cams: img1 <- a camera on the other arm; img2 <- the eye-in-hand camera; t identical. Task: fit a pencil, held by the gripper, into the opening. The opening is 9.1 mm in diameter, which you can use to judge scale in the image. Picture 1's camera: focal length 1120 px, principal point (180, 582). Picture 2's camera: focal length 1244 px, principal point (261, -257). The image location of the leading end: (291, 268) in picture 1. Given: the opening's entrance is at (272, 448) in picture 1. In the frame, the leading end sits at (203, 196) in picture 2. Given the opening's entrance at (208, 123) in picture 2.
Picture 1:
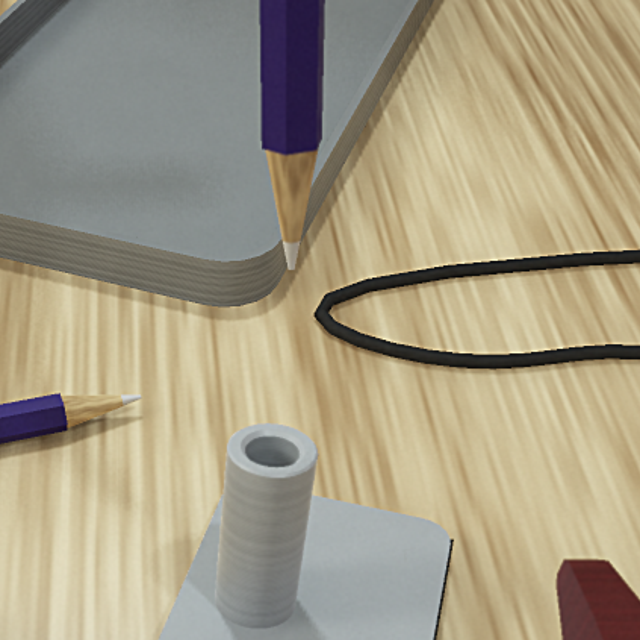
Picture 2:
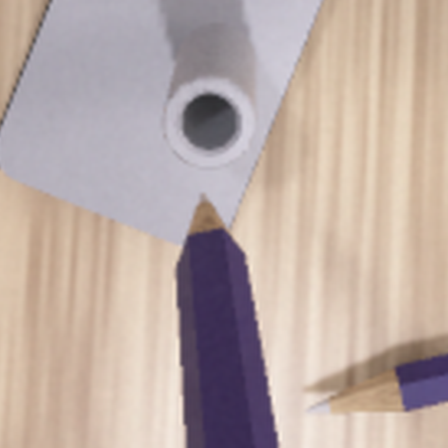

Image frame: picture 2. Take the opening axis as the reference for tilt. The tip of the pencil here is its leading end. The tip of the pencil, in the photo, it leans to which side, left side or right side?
left
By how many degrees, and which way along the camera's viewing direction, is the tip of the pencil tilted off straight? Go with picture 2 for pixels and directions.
2° toward the camera
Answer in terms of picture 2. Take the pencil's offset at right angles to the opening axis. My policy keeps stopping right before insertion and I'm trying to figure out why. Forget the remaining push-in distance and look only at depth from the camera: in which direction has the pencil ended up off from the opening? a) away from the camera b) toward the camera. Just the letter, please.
b
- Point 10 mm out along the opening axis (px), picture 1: (278, 395)
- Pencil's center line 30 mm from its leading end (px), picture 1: (292, 45)
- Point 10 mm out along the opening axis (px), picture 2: (206, 145)
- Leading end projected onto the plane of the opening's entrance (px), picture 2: (212, 117)
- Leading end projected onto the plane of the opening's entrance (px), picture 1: (270, 451)
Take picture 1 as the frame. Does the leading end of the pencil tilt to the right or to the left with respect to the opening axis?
Right
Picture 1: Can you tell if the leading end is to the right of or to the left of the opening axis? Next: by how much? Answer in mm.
Left, 0.3 mm
